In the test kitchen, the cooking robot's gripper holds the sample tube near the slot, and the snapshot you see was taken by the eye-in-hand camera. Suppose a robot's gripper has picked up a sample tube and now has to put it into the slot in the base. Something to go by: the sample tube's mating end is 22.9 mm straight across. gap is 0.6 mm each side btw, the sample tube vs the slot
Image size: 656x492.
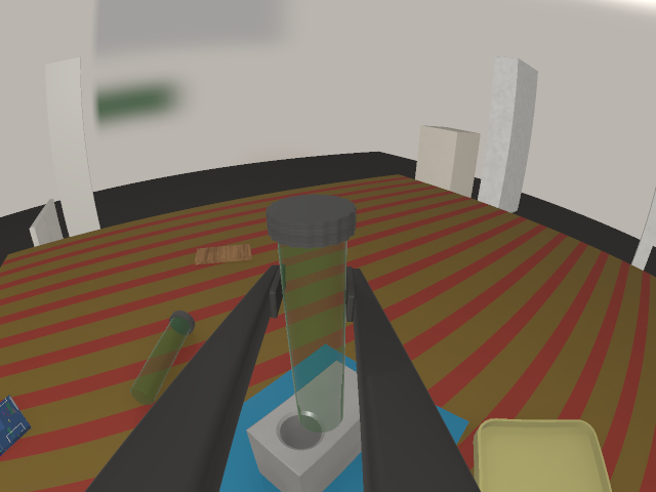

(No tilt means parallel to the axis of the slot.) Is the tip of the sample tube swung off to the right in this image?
Yes.
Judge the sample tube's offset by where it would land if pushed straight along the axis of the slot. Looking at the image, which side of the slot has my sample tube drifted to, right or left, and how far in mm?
Right, 11 mm
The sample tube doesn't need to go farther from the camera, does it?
Yes, it does.
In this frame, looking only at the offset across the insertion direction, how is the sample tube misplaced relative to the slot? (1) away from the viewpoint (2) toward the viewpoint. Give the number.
2
